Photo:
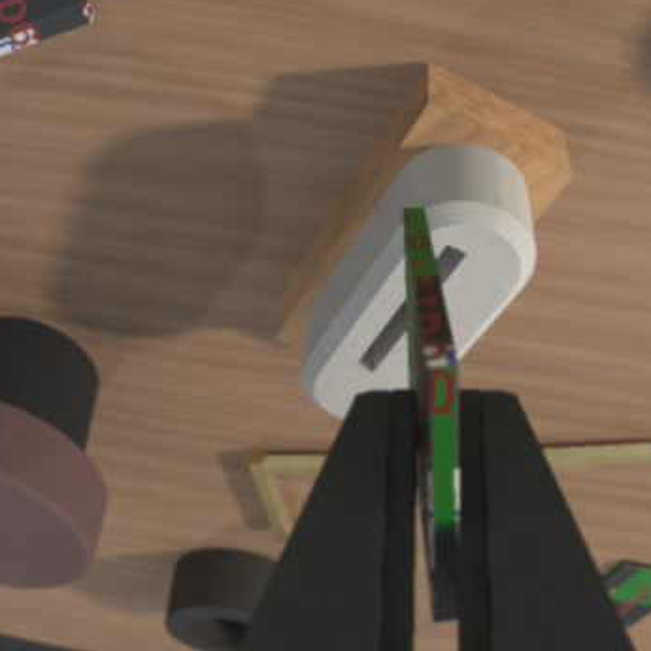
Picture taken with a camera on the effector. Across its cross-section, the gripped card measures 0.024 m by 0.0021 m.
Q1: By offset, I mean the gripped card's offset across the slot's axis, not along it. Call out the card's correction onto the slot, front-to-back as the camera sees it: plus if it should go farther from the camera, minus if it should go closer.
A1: +13.5 mm
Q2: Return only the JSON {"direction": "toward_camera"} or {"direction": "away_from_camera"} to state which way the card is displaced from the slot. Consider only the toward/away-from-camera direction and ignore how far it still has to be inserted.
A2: {"direction": "toward_camera"}
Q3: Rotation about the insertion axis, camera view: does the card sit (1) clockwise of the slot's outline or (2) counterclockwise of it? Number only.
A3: 2
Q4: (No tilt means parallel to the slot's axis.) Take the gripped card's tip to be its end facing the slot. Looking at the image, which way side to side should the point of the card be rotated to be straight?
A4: Right
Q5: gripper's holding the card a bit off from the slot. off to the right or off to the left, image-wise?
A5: to the right
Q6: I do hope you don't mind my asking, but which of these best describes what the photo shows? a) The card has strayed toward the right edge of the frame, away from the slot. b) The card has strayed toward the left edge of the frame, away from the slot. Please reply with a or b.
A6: a
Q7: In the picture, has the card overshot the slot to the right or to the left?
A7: It has overshot to the right.
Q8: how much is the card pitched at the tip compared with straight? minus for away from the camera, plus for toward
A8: -19.7°
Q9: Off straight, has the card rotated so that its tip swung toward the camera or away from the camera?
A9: Away from the camera
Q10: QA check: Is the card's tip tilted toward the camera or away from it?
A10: The tip is tilted 19.7° away from the camera.
